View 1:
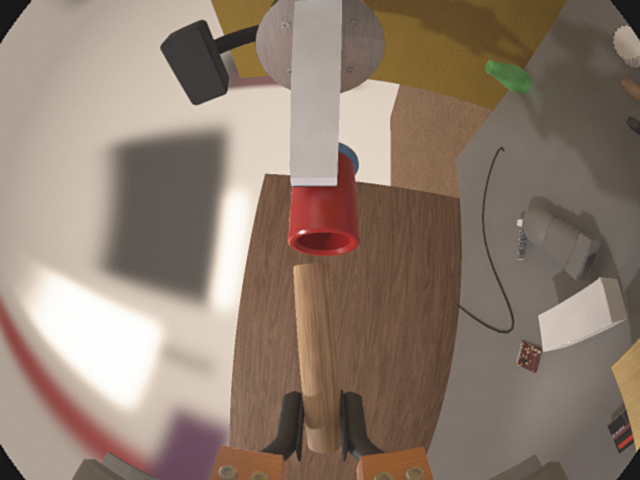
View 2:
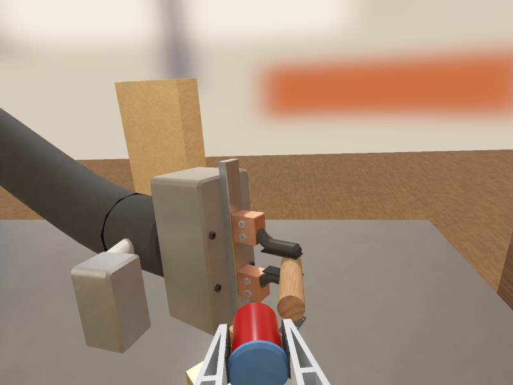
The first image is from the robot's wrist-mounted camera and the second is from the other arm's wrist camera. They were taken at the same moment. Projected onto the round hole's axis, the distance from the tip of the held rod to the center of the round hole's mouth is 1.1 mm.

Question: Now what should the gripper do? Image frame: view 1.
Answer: Tilt the held rod's back end 4° left and 9° towards the camera, pivoting on its tip. Move the held rod 3 mm right and 15 mm towards the camera. Then push it straight in.
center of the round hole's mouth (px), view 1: x=324, y=244
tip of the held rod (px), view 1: x=311, y=266
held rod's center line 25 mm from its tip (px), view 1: x=317, y=345
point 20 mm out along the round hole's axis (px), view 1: x=323, y=325
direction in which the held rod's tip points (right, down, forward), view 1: [-0.07, -0.97, 0.23]
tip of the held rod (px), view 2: x=291, y=308
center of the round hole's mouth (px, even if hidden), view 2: x=255, y=321
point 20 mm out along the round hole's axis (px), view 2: x=253, y=295
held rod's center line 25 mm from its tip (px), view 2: x=291, y=282
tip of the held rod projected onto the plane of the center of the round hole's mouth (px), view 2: x=291, y=310
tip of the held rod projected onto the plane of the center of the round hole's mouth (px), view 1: x=312, y=262
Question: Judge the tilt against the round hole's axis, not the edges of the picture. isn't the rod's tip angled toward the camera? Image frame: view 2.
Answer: yes
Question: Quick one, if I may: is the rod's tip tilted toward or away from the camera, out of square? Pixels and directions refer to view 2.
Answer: Toward
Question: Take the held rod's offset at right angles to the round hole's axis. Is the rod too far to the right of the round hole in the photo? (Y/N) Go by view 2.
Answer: Y
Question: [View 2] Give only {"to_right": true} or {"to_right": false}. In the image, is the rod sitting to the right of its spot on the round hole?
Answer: {"to_right": true}
